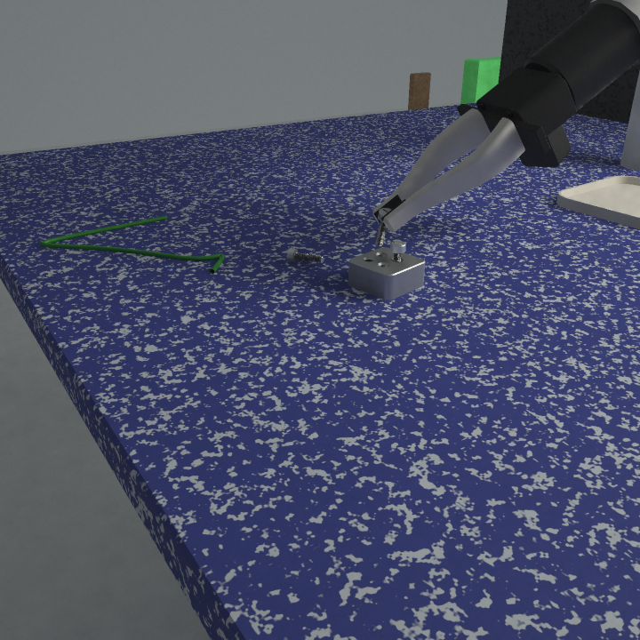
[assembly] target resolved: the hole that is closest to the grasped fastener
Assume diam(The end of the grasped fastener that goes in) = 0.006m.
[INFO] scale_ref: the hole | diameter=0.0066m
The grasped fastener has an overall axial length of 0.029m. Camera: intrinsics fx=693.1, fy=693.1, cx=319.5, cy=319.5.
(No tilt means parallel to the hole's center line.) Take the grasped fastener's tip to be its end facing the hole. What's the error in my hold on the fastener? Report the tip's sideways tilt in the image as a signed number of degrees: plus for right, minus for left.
-9°
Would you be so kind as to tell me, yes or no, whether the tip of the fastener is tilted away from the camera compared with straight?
Yes
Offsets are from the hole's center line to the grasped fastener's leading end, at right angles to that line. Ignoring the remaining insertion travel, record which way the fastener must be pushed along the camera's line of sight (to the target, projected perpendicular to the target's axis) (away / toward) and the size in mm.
Toward, 4 mm
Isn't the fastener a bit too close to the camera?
No
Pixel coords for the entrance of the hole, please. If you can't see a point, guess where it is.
(381, 254)
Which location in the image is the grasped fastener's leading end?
(379, 243)
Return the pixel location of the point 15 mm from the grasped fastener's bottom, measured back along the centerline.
(383, 227)
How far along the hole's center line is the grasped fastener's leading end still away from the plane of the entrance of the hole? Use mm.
7 mm
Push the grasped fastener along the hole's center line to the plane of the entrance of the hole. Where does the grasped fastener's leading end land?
(378, 252)
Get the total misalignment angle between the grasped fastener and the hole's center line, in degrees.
17
